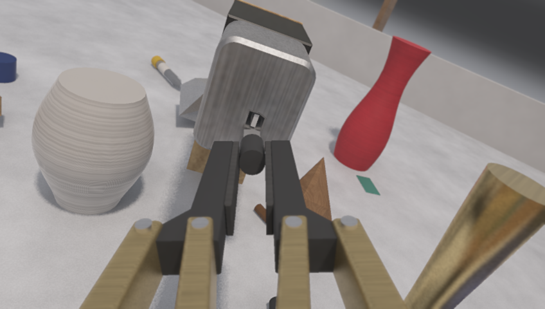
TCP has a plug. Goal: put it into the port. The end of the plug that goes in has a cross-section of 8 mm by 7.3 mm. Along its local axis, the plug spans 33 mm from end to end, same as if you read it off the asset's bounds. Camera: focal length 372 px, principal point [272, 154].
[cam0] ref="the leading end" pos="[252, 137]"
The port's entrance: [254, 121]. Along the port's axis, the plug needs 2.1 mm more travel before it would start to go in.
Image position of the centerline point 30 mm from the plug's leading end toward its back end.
[252, 160]
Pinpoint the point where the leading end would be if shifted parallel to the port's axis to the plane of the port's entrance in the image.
[252, 135]
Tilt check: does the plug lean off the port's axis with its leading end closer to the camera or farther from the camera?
Farther
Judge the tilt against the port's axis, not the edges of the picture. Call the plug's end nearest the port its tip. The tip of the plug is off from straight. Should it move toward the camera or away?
toward
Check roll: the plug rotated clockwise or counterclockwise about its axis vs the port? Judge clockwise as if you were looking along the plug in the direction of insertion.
Counterclockwise
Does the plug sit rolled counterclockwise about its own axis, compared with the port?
Yes
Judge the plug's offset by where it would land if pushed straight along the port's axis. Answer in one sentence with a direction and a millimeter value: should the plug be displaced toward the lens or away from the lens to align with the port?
It should be displaced 7 mm toward the lens.
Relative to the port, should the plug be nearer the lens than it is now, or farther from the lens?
Nearer
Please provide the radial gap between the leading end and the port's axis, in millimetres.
7 mm
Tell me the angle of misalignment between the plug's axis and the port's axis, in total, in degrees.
9 degrees
